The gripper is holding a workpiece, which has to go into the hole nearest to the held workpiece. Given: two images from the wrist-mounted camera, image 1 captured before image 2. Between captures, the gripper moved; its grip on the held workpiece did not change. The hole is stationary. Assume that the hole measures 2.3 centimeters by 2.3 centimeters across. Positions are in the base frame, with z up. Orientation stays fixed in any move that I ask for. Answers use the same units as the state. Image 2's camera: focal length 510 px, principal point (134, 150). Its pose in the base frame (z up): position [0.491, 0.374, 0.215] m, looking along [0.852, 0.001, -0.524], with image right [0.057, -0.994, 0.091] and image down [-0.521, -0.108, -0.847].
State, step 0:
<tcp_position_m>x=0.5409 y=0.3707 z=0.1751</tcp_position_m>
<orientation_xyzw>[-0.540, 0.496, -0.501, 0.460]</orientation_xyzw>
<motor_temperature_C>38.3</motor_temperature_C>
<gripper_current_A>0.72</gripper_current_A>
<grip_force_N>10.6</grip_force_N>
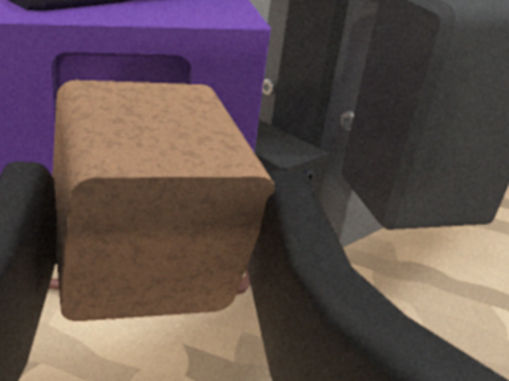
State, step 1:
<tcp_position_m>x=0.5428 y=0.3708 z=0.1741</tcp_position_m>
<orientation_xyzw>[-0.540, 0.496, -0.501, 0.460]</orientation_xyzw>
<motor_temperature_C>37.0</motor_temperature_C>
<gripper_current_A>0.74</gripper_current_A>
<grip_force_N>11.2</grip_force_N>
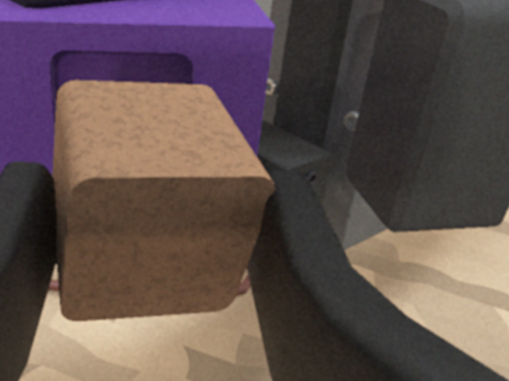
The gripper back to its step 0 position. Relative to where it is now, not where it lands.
x=-0.0019 y=-0.0001 z=0.0010
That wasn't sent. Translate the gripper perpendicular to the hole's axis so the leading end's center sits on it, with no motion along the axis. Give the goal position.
x=0.5428 y=0.3730 z=0.1740
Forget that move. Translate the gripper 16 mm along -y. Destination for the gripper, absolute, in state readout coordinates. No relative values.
x=0.5428 y=0.3548 z=0.1741
